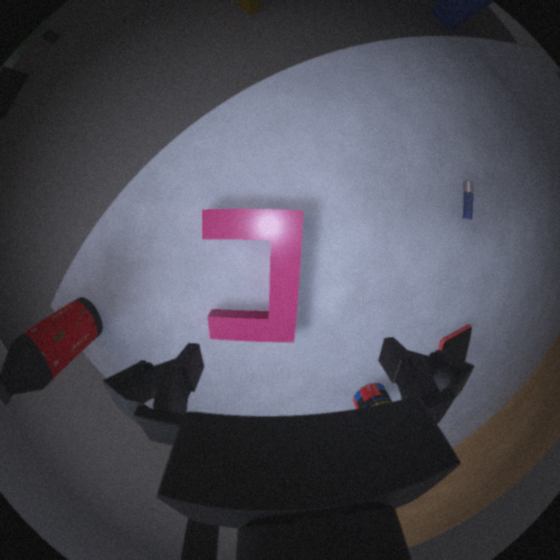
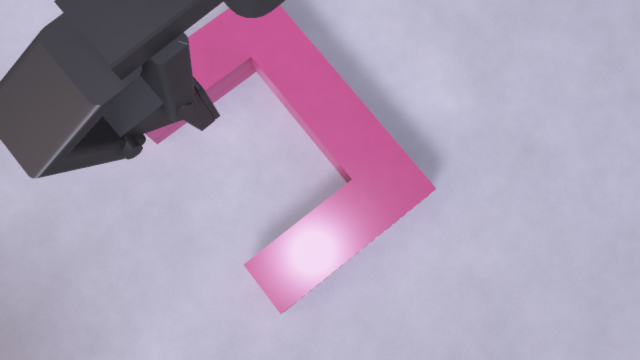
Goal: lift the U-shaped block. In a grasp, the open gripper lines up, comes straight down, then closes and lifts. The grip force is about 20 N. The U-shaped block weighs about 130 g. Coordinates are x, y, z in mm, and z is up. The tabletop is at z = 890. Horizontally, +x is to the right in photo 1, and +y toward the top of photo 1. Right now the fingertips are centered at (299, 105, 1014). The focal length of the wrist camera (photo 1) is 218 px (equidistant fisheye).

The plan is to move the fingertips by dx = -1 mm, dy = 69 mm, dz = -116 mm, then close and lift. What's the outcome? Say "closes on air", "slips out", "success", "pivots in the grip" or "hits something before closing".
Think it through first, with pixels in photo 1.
Open fingertips: (231, 217) and (335, 217)
Their height above the table: 8 mm
Way in: a finger hits the U-shaped block at (228, 226).
Answer: hits something before closing
